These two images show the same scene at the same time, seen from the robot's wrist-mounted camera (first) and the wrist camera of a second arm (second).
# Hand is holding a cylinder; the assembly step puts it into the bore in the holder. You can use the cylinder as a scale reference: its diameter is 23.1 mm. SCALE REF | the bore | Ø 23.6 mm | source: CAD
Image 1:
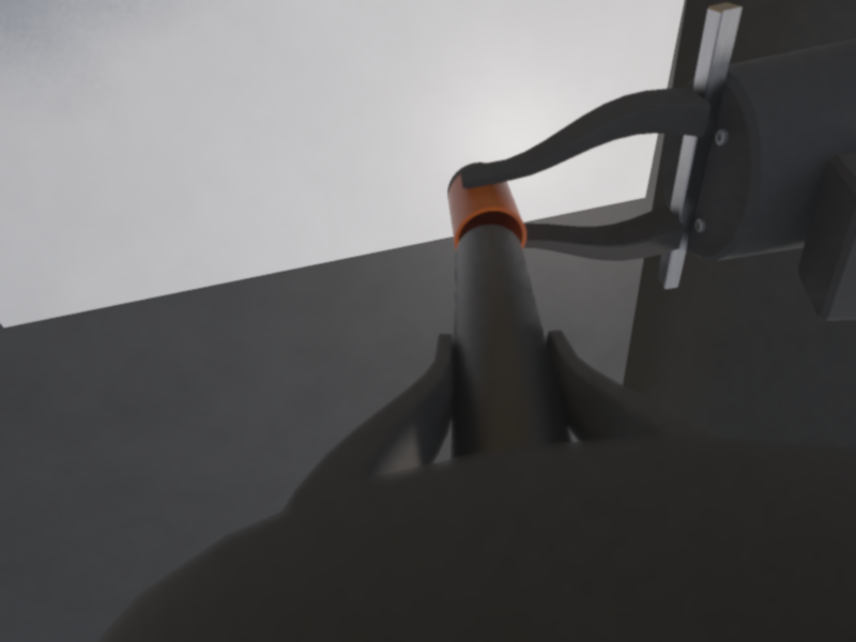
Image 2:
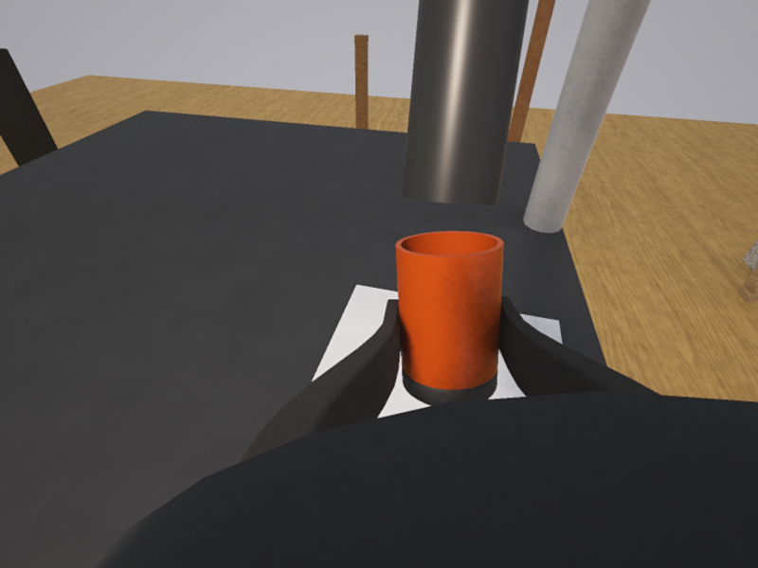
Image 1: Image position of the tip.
[488, 256]

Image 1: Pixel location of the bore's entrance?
[490, 240]

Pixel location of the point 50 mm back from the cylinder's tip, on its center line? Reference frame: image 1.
[498, 346]

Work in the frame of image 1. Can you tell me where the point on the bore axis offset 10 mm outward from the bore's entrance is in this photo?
[494, 255]

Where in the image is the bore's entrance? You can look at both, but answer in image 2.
[448, 242]

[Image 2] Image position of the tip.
[448, 200]

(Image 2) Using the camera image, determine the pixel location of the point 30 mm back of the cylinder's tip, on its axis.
[465, 63]

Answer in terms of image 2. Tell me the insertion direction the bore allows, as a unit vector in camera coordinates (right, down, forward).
[0.06, 0.94, 0.33]

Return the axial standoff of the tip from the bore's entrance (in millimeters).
10.1 mm

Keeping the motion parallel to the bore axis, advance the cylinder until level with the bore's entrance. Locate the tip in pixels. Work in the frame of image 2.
[448, 240]

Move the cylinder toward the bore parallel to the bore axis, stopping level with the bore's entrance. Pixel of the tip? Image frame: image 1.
[484, 240]

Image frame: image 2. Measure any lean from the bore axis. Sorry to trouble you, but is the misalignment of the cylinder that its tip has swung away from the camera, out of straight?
No

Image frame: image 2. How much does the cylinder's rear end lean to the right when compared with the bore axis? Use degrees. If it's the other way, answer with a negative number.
7

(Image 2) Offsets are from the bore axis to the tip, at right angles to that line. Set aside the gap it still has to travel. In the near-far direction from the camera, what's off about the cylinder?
It's too far from the camera.

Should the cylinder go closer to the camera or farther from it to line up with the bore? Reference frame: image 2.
Closer
